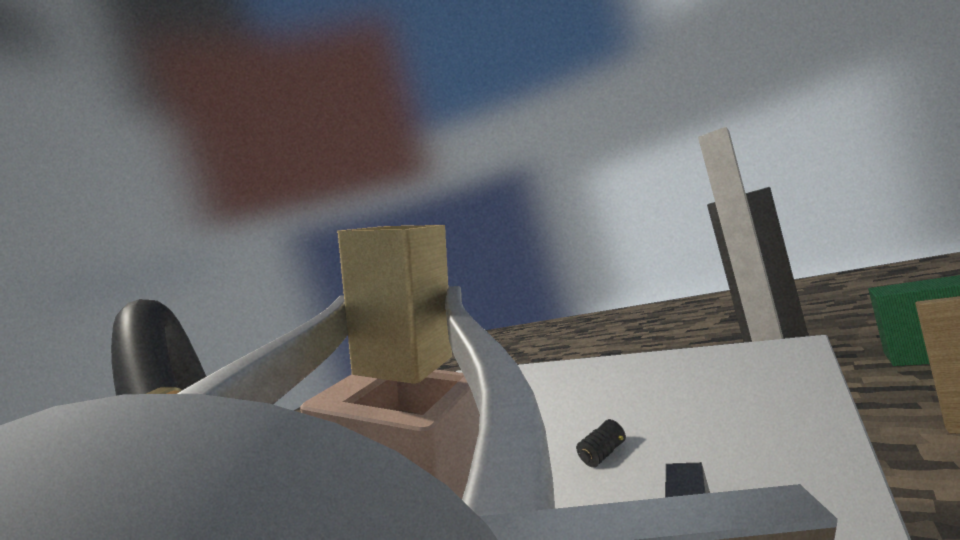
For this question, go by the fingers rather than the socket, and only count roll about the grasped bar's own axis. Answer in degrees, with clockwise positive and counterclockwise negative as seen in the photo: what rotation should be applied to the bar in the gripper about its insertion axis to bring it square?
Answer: -24°

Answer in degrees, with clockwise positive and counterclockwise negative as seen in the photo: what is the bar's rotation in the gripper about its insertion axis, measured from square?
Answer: +24°

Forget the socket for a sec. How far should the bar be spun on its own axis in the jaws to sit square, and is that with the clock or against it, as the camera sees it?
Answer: 24 degrees against the clock
